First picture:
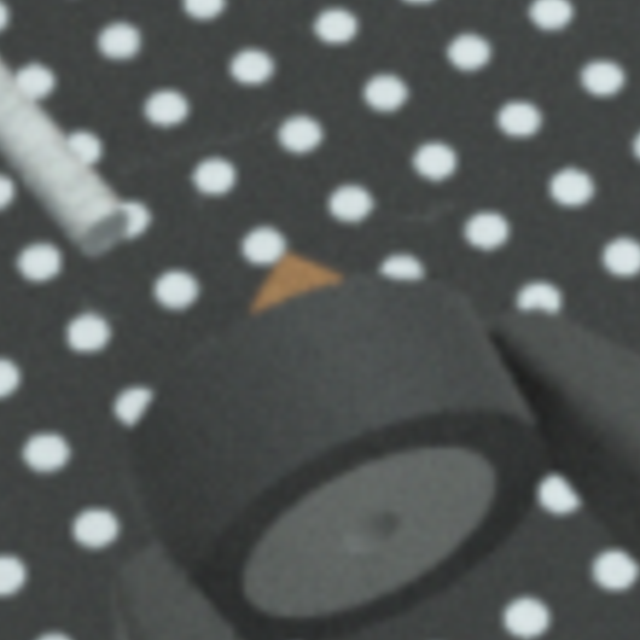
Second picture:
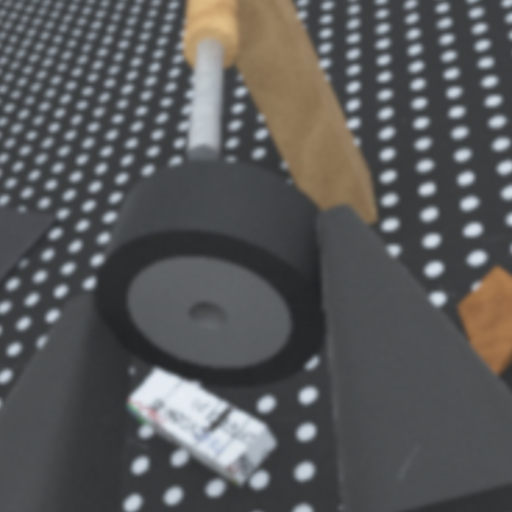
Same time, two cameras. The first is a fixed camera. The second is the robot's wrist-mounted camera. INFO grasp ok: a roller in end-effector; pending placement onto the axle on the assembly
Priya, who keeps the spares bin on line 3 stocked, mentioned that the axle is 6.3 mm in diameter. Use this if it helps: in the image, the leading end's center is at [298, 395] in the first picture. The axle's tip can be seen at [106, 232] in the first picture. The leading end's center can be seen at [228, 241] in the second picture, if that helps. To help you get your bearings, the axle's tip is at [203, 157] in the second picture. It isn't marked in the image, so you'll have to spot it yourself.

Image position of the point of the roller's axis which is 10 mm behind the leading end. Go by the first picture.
[337, 471]
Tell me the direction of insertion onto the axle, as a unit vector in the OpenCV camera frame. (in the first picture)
[-0.60, -0.68, 0.42]
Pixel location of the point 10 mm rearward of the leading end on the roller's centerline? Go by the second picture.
[217, 280]
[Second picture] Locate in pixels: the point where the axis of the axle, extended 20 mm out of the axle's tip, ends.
[198, 216]
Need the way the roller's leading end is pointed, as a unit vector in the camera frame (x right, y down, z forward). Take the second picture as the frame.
[0.18, -0.69, 0.70]
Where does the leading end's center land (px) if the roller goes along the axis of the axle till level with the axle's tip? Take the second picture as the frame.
[230, 156]
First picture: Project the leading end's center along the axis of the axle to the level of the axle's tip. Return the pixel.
[148, 219]
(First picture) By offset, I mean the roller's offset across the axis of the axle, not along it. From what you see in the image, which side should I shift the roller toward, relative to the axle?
The left
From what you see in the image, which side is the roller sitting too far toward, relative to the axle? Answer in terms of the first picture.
The right
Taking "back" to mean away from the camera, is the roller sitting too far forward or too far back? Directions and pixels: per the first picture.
too far back
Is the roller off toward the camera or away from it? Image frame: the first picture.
away
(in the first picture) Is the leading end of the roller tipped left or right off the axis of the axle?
Right
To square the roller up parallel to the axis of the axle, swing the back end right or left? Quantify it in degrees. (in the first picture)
11 degrees right
